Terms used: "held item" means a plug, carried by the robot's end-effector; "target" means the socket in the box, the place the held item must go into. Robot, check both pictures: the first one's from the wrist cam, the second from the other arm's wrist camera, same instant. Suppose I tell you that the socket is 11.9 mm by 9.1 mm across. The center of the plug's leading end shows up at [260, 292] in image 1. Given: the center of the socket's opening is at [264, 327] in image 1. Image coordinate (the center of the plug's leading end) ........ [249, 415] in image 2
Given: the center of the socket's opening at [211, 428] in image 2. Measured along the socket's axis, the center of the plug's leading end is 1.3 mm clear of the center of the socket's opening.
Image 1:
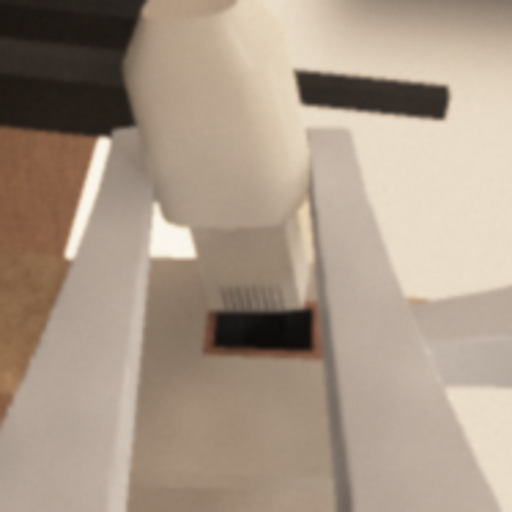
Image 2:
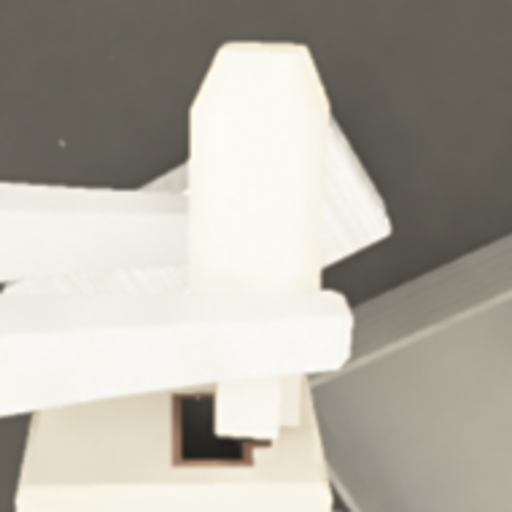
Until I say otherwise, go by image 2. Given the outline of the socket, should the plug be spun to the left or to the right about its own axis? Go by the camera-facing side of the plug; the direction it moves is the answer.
right

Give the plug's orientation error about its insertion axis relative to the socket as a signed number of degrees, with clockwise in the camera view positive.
7.6°

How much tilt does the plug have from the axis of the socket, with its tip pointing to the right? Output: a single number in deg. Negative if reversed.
-0.5

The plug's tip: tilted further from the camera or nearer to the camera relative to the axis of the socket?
nearer

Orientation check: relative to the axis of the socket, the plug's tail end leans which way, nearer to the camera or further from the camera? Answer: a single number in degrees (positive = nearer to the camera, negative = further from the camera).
-11.4

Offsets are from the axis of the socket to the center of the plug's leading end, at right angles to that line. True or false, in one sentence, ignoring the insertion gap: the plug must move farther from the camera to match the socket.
False, it must not move farther from the camera.

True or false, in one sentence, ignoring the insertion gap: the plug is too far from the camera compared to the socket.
True, it is too far from the camera.

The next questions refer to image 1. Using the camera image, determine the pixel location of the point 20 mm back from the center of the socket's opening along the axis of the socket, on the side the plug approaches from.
[266, 191]

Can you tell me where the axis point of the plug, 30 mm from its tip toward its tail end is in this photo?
[212, 83]

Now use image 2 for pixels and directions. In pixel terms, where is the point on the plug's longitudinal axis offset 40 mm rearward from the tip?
[263, 57]

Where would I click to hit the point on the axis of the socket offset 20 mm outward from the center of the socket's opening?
[213, 272]

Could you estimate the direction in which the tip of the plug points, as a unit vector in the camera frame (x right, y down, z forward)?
[-0.02, 0.96, 0.28]

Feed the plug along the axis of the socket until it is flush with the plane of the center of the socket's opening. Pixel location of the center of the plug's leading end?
[249, 424]

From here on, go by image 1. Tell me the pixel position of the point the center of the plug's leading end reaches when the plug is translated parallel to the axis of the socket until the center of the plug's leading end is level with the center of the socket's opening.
[260, 300]

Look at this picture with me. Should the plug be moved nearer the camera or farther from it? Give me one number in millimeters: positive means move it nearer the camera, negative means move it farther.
+4.4 mm

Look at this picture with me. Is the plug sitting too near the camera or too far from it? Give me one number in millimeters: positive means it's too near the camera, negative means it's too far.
-4.4 mm
